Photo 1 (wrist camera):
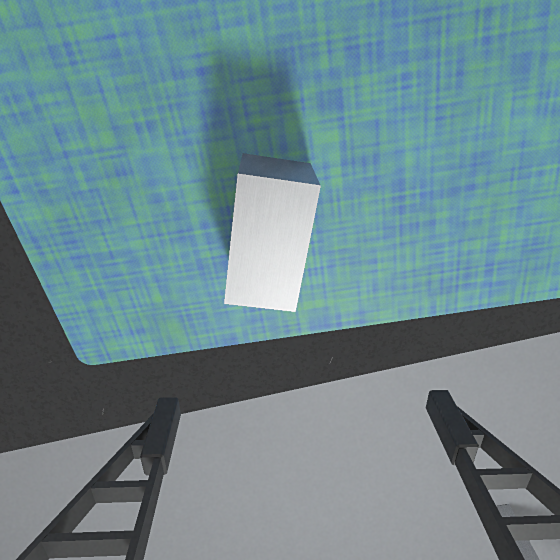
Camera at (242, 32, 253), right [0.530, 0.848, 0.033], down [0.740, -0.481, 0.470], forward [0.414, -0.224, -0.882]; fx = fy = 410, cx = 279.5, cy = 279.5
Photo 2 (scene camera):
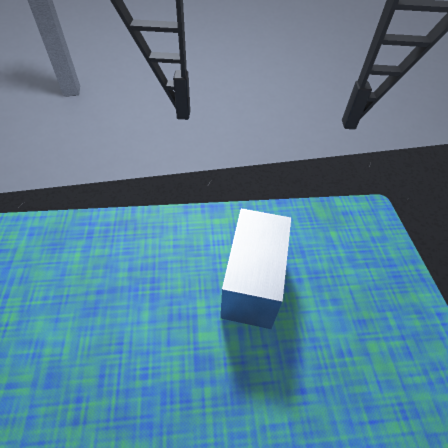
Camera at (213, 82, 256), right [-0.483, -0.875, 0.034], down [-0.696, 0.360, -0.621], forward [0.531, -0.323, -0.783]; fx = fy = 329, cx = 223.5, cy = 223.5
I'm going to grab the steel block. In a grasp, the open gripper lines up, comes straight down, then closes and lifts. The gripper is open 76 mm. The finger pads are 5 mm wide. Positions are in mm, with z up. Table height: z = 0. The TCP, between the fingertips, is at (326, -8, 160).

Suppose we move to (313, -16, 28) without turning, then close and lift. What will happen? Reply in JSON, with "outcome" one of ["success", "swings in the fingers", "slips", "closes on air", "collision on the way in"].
{"outcome": "success"}

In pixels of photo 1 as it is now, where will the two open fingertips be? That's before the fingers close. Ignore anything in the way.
(197, 229) and (327, 227)

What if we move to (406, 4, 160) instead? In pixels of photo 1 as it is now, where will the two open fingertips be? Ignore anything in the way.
(338, 522) and (535, 515)

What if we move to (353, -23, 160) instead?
(194, 472) and (415, 465)
